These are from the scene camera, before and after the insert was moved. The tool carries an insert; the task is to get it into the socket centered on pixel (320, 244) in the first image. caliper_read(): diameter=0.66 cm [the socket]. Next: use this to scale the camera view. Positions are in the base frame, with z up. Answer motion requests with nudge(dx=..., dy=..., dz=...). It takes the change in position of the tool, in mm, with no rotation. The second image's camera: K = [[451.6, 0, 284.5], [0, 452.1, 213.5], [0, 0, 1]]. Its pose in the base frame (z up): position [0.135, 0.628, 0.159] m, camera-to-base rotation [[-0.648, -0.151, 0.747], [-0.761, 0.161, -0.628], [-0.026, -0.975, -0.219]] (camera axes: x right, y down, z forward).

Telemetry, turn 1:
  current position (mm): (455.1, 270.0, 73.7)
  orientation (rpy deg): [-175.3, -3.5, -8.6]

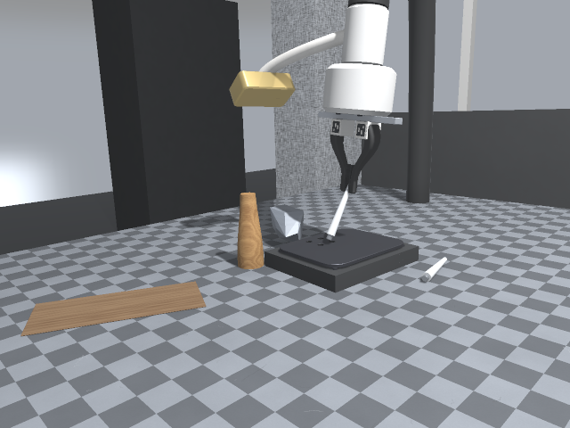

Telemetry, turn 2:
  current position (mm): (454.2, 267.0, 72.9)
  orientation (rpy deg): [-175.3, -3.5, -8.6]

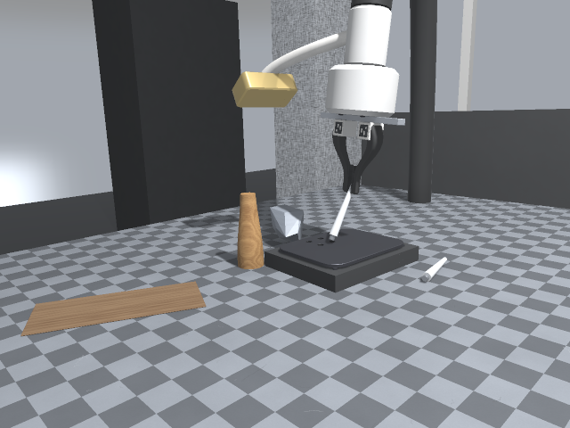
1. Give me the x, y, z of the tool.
(454.2, 267.0, 72.9)
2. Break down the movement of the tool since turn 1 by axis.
(-0.9, -3.0, -0.8)
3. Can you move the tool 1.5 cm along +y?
nudge(dx=0.0, dy=15.0, dz=0.0)
